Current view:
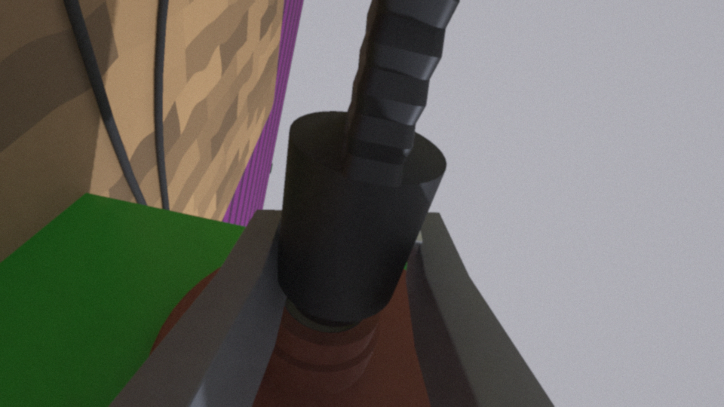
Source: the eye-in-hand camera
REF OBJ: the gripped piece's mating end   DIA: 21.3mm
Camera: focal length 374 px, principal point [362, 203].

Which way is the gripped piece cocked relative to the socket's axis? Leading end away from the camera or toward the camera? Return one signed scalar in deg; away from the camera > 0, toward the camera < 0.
+1
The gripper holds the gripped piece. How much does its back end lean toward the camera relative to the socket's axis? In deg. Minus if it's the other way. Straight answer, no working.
+1
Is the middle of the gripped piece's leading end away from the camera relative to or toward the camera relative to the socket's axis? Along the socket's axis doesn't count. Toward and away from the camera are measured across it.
Toward
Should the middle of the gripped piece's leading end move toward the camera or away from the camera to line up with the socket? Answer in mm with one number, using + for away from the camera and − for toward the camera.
+8.6
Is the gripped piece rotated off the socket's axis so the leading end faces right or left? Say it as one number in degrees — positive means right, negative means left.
+2
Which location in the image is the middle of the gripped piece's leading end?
[331, 293]
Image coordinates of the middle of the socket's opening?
[326, 295]
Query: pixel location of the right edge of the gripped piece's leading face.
[370, 304]
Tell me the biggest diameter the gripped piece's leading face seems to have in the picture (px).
81 px
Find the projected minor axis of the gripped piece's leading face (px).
60 px
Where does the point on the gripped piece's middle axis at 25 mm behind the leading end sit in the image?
[352, 212]
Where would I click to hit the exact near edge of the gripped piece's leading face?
[322, 325]
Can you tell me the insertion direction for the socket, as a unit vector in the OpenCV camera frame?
[-0.26, 0.81, 0.52]
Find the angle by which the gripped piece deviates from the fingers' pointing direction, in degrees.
89°
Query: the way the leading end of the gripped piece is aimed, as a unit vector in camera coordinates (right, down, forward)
[-0.22, 0.82, 0.53]
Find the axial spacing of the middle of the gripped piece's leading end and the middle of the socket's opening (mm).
10.3 mm
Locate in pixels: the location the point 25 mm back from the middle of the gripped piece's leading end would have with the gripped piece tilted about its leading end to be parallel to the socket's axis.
[357, 213]
